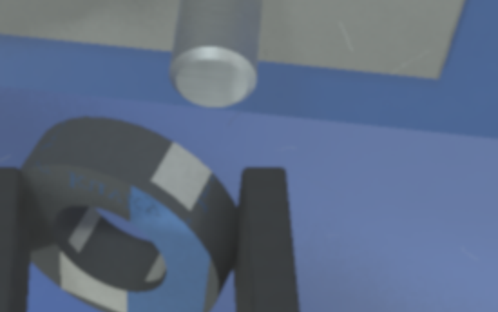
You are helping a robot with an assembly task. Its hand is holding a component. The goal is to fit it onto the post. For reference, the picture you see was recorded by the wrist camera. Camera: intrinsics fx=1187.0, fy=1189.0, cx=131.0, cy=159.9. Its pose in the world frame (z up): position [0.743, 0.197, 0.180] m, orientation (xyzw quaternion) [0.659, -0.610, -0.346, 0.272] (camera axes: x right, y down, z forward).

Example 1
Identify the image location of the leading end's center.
(137, 200)
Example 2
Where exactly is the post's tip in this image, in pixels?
(211, 83)
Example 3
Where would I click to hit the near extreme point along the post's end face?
(215, 59)
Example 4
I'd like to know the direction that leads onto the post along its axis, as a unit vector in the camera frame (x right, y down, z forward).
[0.12, -0.78, 0.61]
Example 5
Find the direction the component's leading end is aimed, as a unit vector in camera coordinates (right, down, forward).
[0.42, -0.69, 0.59]
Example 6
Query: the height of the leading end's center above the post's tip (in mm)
15.0
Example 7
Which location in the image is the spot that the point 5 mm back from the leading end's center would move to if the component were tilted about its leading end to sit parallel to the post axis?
(132, 233)
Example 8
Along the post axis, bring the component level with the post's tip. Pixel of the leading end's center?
(151, 109)
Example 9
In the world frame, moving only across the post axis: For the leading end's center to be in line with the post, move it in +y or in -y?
-y
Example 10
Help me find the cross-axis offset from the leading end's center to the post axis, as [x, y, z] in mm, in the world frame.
[6.2, -7.6, 0.0]
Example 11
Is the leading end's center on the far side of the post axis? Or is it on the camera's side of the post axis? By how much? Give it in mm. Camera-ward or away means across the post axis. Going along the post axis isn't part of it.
6.5 mm to the far side
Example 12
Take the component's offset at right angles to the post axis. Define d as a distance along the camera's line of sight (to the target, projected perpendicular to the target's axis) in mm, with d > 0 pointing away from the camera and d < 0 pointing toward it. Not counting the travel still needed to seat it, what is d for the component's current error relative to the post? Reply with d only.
6.5
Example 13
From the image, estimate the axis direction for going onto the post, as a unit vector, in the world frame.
[0.00, 0.00, -1.00]
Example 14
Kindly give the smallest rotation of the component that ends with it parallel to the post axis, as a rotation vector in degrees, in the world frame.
[18, -2, 0]
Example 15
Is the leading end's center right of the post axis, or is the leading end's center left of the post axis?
left
